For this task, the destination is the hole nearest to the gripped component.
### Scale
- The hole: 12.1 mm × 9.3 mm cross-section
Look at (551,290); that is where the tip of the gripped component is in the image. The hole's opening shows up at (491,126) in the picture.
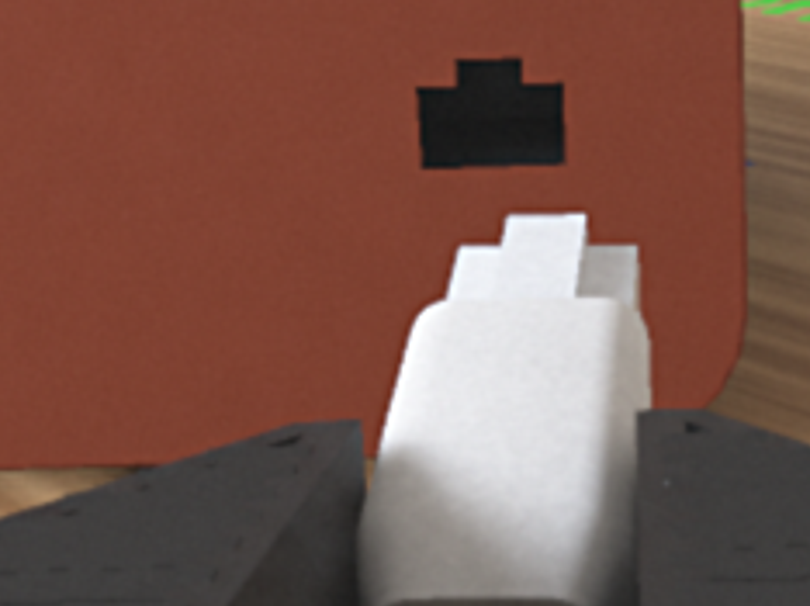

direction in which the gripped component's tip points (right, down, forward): [0.05, -0.41, 0.91]

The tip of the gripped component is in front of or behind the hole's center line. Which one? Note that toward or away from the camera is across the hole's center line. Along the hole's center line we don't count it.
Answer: in front

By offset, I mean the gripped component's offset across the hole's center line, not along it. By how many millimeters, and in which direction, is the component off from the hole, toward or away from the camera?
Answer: 1 mm toward the camera

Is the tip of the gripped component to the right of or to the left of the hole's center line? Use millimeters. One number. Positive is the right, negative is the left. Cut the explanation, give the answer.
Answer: 6

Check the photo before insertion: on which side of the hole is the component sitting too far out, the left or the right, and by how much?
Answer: The right, 6 mm
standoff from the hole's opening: 40 mm
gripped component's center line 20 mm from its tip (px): (527,437)
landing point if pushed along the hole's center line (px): (561,125)
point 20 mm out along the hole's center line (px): (479,200)

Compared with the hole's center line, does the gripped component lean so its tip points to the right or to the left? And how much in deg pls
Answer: 2° right

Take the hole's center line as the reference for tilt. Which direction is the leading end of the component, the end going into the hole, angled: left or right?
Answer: right

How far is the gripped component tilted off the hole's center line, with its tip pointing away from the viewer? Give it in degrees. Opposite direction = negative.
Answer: -6
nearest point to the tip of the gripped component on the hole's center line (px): (463,291)
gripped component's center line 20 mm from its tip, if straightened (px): (543,409)
